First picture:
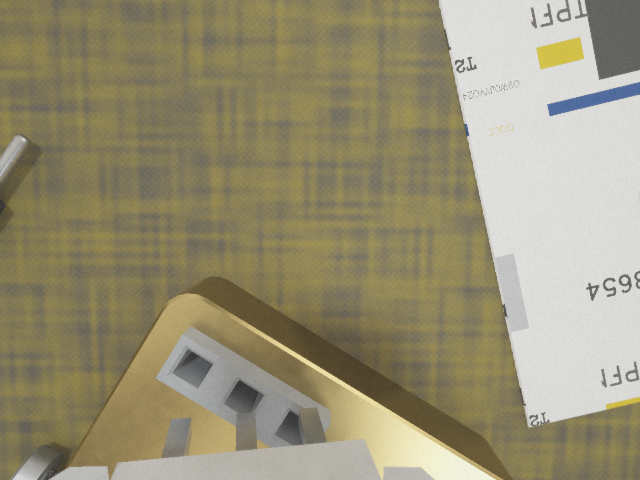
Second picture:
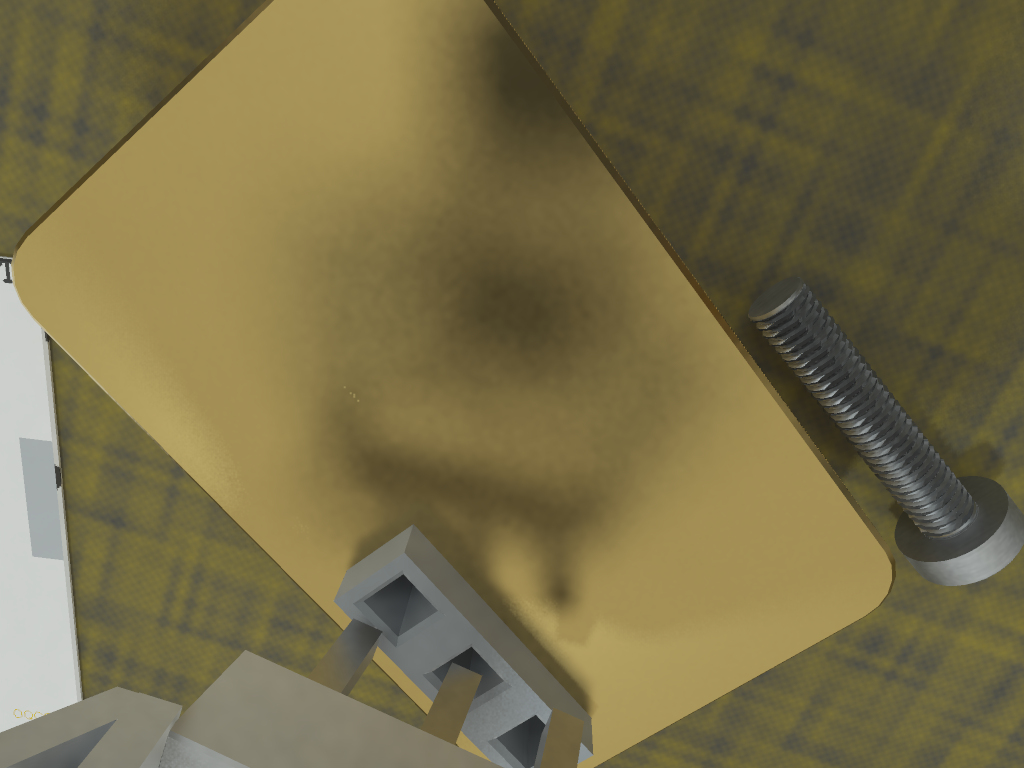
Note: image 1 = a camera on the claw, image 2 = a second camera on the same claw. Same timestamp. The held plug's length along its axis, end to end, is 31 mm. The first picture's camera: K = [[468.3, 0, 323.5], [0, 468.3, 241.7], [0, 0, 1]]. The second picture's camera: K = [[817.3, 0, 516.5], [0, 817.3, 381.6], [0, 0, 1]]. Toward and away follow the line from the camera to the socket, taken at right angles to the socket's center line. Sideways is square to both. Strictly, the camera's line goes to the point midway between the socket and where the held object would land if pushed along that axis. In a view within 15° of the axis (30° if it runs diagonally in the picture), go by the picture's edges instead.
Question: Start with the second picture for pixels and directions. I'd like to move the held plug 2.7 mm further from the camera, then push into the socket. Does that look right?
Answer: No. Tilt the held plug's back end 8° to the right and 8° further from the camera, pivoting on its leading end. Roll it 32° clockwise, as seen from its back end. Then make that move, and slide it straight in.
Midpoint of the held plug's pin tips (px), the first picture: (246, 421)
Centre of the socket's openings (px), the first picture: (243, 401)
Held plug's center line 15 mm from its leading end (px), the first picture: (246, 473)
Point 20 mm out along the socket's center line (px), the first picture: (221, 454)
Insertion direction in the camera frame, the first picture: [0.00, -0.08, 1.00]
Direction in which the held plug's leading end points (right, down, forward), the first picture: [-0.17, -0.19, 0.97]
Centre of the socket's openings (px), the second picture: (467, 680)
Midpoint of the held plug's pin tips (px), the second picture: (461, 682)
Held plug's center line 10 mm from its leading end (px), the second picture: (437, 737)
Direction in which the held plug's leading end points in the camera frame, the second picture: [0.17, -0.19, 0.97]
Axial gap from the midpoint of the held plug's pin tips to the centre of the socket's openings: 3.6 mm
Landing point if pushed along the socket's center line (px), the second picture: (465, 661)
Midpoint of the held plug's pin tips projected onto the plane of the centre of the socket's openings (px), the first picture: (249, 413)
